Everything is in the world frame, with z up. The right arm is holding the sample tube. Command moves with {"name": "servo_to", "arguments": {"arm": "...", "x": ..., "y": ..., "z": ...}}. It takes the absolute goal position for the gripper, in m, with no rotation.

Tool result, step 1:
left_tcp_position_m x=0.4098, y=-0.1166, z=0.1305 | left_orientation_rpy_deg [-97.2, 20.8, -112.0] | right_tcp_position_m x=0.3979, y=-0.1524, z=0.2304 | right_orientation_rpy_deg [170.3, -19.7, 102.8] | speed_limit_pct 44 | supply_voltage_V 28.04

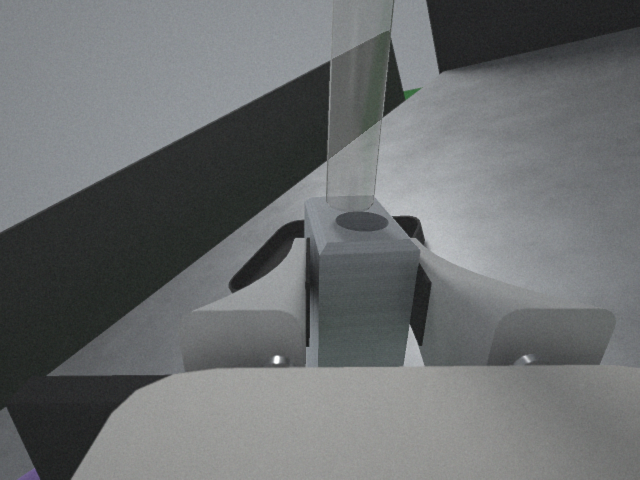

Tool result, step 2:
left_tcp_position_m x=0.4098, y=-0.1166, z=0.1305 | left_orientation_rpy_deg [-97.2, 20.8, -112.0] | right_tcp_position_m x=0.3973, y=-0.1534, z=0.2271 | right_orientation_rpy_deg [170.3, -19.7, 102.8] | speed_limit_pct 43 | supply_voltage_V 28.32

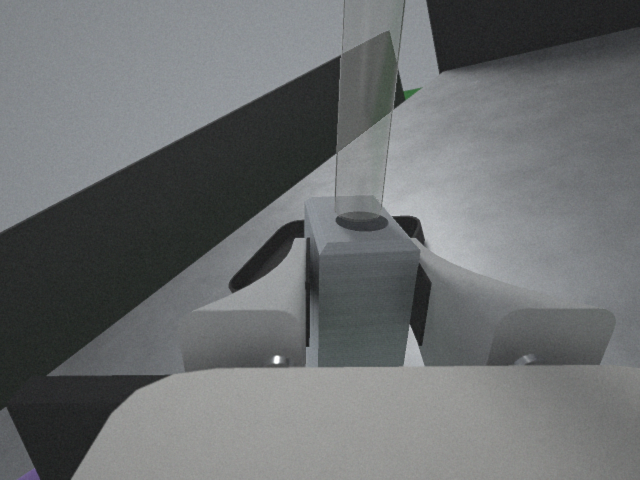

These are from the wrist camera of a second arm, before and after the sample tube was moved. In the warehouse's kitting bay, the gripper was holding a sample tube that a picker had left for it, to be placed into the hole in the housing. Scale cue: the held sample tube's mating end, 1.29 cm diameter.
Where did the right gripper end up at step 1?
x=0.3979, y=-0.1524, z=0.2304
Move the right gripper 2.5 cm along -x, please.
{"name": "servo_to", "arguments": {"arm": "right", "x": 0.3723, "y": -0.1534, "z": 0.2271}}
